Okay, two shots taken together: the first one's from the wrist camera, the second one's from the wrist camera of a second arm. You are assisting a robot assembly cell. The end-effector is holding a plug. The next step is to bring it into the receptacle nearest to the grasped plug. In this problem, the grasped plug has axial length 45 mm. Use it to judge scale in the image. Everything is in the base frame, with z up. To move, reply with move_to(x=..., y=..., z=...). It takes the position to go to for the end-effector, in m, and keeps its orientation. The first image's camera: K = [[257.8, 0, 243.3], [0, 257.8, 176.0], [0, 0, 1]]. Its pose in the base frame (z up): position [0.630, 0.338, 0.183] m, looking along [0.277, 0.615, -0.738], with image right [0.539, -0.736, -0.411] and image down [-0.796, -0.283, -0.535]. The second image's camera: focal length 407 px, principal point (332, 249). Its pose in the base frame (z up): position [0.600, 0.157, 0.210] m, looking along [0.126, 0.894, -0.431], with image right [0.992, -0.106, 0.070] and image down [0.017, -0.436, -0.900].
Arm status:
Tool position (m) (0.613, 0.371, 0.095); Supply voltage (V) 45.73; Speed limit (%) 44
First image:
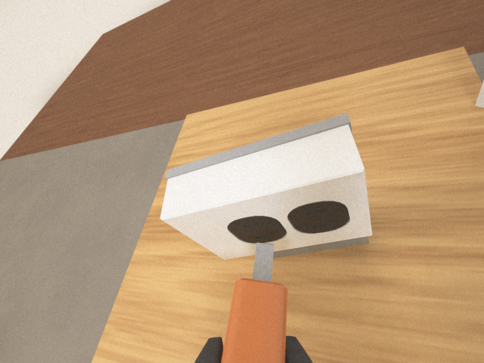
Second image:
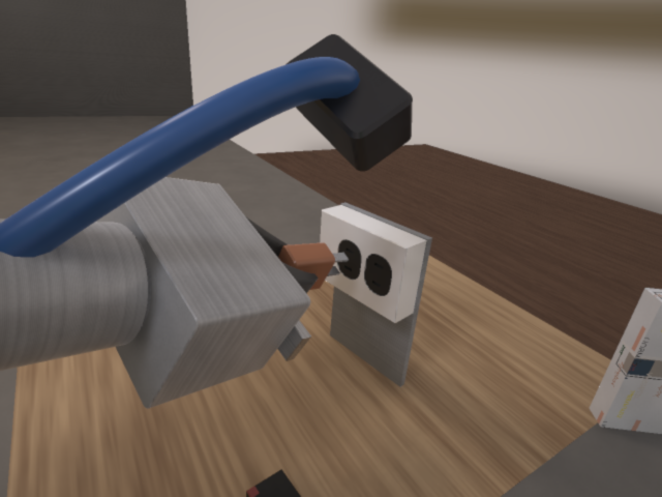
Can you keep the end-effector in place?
move_to(x=0.613, y=0.371, z=0.095)

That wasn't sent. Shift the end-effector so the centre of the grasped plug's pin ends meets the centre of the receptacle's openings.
move_to(x=0.619, y=0.379, z=0.094)
